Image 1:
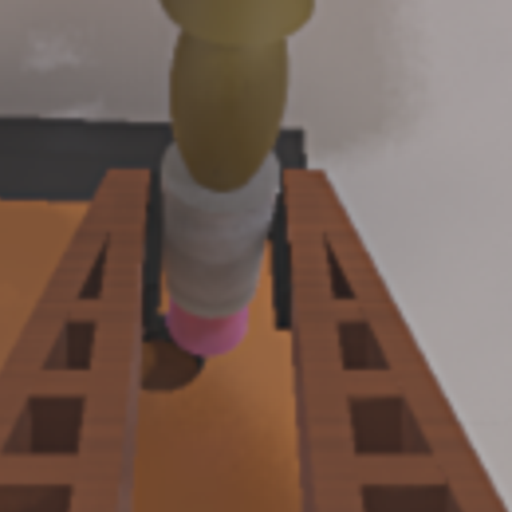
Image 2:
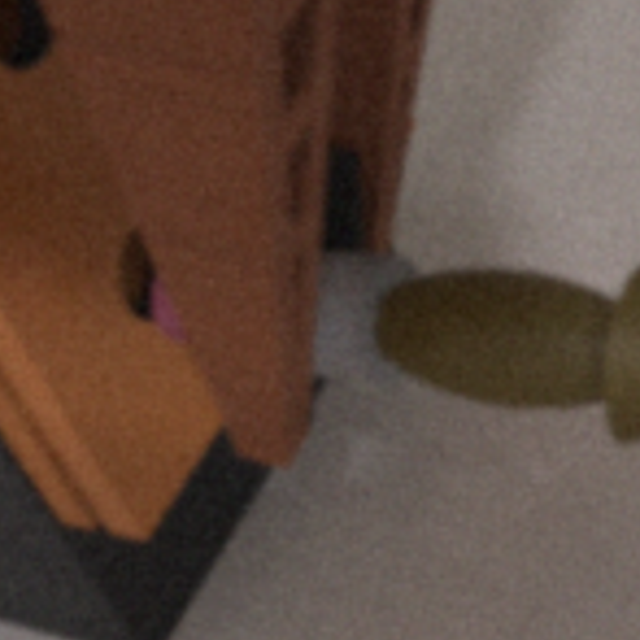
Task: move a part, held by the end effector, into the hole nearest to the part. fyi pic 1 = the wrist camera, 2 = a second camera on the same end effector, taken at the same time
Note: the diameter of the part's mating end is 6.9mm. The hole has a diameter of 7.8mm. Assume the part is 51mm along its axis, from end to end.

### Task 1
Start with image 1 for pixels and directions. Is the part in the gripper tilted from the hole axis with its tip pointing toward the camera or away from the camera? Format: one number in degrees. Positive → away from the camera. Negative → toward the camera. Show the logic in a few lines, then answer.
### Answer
Tip at (206, 325)
30 mm back along its center line: (230, 62)
If it were straight, that would be at (230, 75)
The difference has a component of 13.7 px away from the camera
At about 9.17 px/mm, that's 13.7 / 9.17 = 1.5 mm
Its back end leans asin(1.5 / 30) = 3° that way, so its tip points toward the camera
Answer: -3
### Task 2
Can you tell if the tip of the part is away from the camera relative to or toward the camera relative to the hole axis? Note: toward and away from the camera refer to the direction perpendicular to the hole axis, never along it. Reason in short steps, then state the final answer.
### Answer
Image 1: tip at (206, 325), hole at (159, 351)
Image 2: tip at (178, 294), hole at (153, 270)
Let g be the gap along the axis, d the offset away from image 1's camera, and s the offset to the right in image 1
s ≈ 4.0 mm
In image 1 it looks 2.4 mm out along the axis: 0.59 g + 0.8 d - 0.02 s = 2.4
In image 2 it looks 1.8 mm across the axis (down is positive): 0.75 d + 0.67 s = 1.8
Solving: g = 5.8 mm, d = -1.2 mm
Answer: Toward
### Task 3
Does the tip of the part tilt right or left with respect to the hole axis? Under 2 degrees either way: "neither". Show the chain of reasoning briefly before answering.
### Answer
Tip at (206, 325)
30 mm back along its center line: (230, 62)
If it were straight, that would be at (230, 75)
The difference has a component of 0.0 px left
At about 13.06 px/mm, that's 0.0 / 13.06 = 0.0 mm
Its back end leans asin(0.0 / 30) = 0° that way
Answer: neither
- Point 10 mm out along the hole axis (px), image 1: (164, 278)
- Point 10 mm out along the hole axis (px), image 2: (253, 277)
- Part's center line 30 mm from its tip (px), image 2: (542, 342)
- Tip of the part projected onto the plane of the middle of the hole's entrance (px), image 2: (121, 290)
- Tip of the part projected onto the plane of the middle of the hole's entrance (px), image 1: (203, 366)
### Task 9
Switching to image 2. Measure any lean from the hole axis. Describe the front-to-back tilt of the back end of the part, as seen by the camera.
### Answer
Leaning away from the camera
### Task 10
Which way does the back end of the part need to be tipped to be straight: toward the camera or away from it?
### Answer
The back end needs to be tipped toward the camera.
